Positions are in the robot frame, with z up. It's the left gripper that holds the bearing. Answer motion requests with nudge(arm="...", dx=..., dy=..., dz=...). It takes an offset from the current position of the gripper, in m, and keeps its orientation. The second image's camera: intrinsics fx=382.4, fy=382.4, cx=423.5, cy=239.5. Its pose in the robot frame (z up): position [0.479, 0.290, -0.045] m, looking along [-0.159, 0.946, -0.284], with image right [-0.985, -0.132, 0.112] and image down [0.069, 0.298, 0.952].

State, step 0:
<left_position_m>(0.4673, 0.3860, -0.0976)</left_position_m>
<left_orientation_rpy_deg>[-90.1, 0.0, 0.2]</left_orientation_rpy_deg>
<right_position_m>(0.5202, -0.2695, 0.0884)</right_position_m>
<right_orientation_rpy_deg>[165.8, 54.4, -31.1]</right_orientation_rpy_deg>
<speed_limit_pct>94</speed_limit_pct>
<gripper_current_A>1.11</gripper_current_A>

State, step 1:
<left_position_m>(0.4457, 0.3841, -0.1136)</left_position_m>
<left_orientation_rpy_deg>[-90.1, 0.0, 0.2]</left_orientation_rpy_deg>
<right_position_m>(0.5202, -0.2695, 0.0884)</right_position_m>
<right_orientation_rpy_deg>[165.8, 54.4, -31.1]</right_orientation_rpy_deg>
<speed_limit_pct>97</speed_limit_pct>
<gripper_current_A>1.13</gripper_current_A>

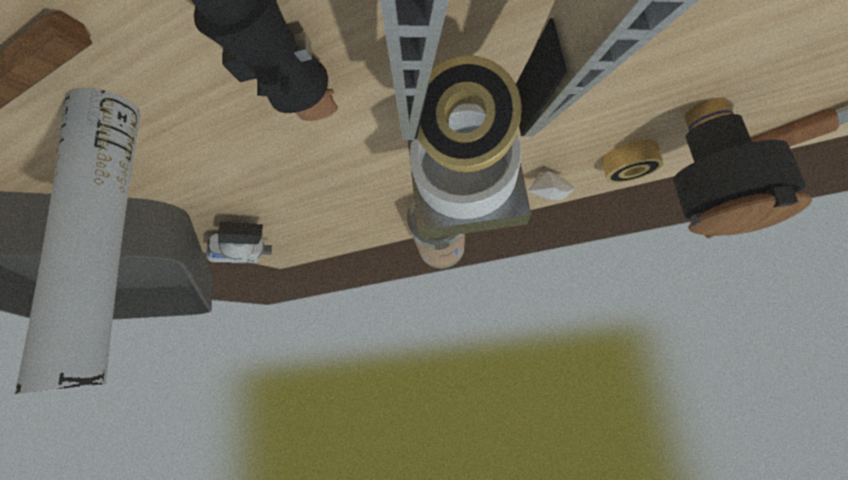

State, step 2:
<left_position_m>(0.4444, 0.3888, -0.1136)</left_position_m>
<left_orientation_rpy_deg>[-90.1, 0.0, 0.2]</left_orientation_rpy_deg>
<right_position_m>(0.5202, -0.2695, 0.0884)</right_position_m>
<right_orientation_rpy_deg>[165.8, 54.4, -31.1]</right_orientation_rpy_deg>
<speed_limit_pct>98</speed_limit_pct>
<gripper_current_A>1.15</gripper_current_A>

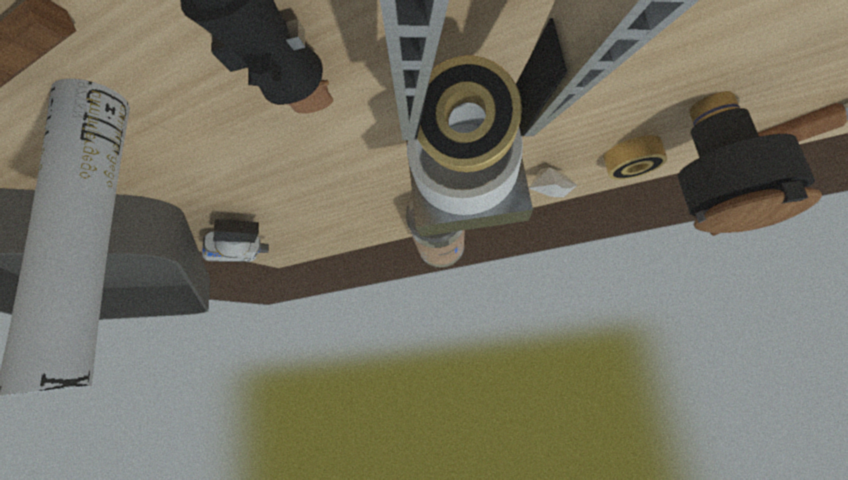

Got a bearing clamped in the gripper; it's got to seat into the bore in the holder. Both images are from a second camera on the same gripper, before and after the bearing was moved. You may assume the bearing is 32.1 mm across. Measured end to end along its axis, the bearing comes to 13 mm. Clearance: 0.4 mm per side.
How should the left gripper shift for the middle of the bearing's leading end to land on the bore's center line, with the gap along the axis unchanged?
nudge(arm="left", dx=0.0018, dy=0.0005, dz=0.0013)

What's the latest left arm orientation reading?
[-90.1, 0.0, 0.2]
